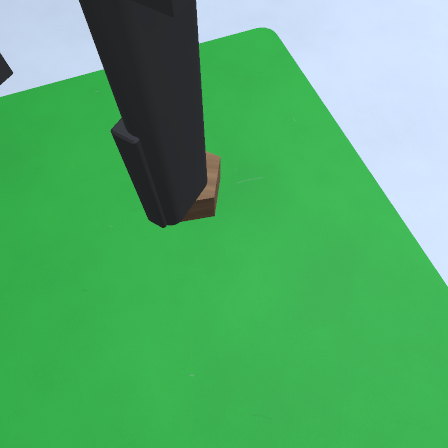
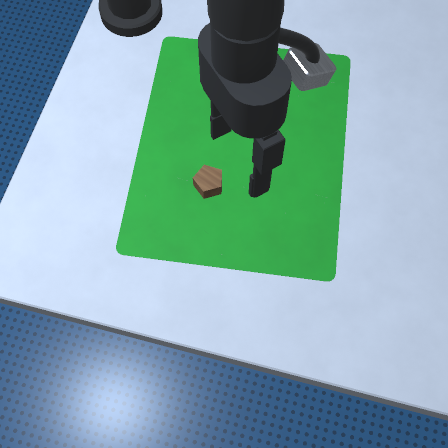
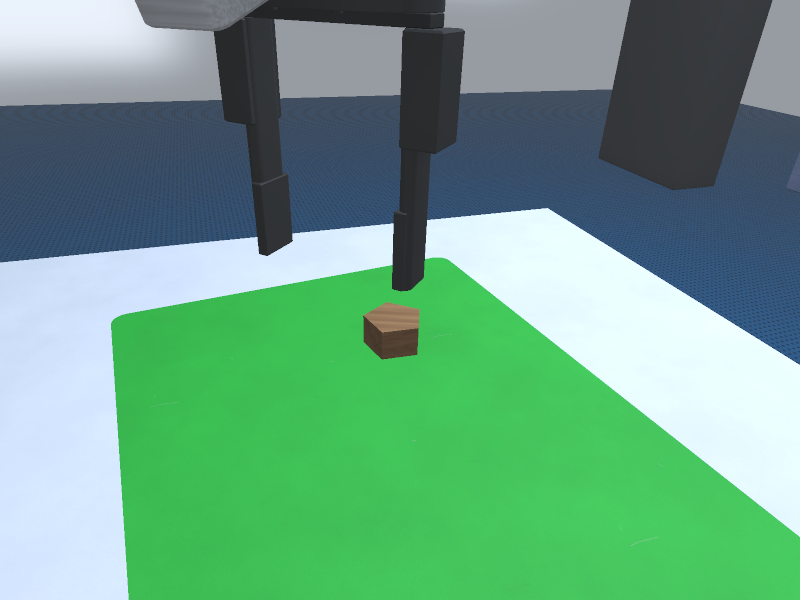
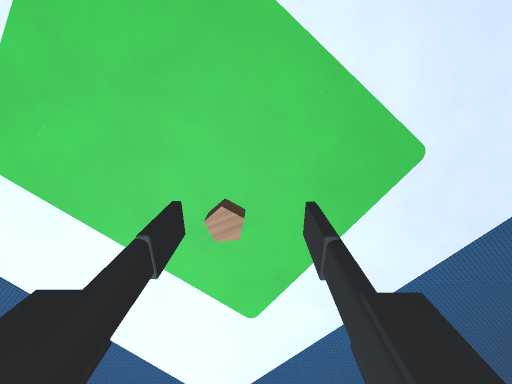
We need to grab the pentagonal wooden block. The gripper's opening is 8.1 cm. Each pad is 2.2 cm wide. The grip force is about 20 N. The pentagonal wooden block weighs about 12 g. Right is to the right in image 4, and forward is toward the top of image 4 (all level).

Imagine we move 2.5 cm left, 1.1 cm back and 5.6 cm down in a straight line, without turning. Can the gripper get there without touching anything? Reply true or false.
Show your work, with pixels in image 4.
Path of the gripper's tip: (243, 218) to (221, 202)
Height above the table: 6.6 cm to 1.0 cm
Nothing is in the way.
Answer: true
